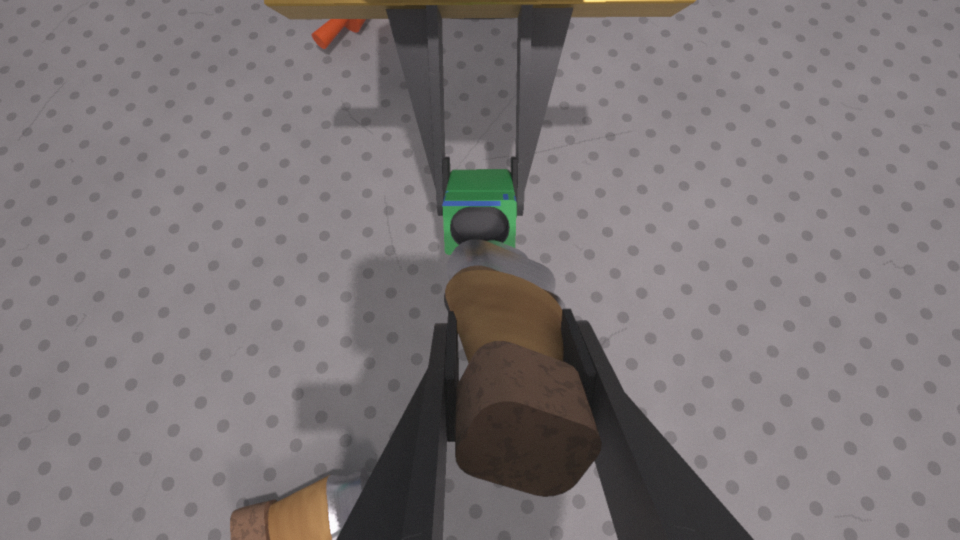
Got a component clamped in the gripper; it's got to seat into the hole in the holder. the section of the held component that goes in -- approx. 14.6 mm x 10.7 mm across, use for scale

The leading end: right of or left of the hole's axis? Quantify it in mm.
Right, 4.7 mm
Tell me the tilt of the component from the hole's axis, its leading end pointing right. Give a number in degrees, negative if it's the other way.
-2
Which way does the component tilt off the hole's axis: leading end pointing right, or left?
Left
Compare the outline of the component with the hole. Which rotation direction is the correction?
Counterclockwise
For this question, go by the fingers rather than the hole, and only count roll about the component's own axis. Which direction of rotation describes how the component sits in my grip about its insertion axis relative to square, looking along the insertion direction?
Clockwise
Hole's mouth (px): x=479, y=228
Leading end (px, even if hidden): x=499, y=264
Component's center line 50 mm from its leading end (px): x=523, y=423
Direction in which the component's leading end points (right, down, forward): [-0.03, -0.44, 0.90]
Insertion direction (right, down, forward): [0.01, -0.44, 0.90]
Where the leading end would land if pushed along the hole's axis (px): x=496, y=227
